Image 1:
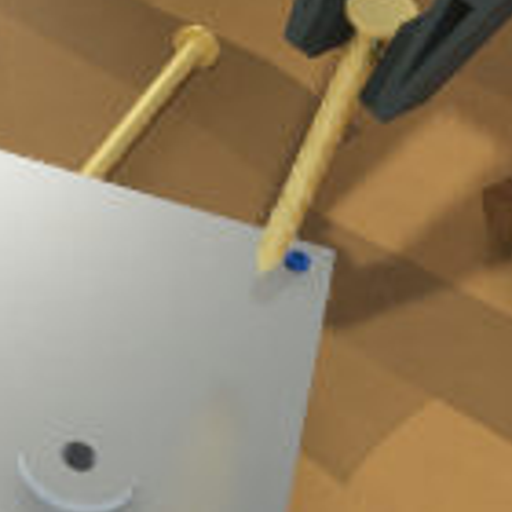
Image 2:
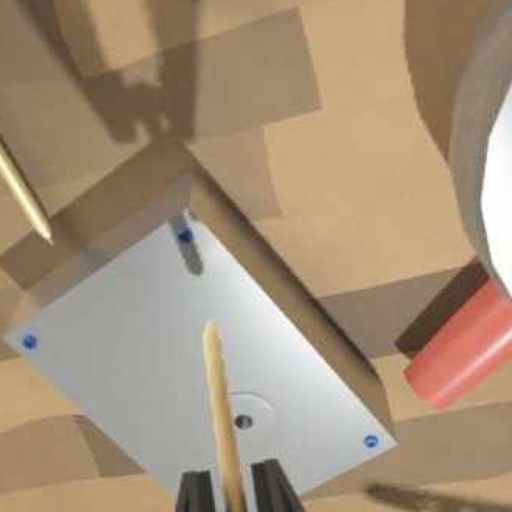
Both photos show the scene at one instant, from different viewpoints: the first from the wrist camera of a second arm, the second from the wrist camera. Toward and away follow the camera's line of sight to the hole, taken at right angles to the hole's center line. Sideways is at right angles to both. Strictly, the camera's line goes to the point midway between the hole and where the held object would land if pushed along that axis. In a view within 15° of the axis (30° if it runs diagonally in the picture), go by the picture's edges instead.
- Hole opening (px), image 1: [78, 456]
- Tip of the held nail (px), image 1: [261, 273]
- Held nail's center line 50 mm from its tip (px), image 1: [357, 64]
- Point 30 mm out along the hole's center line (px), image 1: [116, 313]
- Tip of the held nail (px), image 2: [209, 320]
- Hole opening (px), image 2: [243, 422]
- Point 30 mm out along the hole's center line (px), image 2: [242, 507]
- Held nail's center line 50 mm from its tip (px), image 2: [233, 489]
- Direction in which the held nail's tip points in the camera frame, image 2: [-0.10, -0.52, 0.85]
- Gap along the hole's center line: 9.8 mm
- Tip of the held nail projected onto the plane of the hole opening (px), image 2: [211, 298]
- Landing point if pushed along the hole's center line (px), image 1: [247, 317]
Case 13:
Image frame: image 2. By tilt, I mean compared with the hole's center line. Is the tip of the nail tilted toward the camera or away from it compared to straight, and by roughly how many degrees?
Toward the camera, 4.3°
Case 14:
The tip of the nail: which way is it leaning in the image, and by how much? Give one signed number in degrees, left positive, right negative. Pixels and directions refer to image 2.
8.5°
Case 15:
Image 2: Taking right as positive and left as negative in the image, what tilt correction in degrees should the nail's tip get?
8.5°
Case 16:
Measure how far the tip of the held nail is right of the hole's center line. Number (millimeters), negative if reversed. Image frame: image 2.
-10.3
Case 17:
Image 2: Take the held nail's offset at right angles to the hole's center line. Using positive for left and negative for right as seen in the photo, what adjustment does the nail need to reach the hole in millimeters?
-10.3 mm
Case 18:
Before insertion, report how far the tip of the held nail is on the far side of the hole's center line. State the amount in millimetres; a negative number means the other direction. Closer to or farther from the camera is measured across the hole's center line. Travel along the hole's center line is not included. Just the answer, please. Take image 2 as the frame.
-40.3
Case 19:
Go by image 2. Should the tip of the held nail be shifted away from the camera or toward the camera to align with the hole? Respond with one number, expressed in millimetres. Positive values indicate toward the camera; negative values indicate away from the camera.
-40.3
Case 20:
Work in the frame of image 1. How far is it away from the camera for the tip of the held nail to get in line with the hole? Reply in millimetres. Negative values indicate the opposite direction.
-37.8
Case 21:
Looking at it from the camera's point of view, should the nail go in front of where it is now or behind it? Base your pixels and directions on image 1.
front
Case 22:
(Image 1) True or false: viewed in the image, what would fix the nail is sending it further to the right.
False
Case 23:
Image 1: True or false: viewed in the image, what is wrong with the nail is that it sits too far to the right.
True
